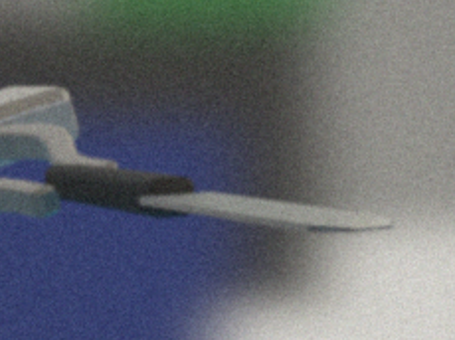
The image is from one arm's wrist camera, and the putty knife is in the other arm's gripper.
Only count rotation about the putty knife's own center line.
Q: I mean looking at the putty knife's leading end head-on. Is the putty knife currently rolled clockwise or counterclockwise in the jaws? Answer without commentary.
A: Clockwise
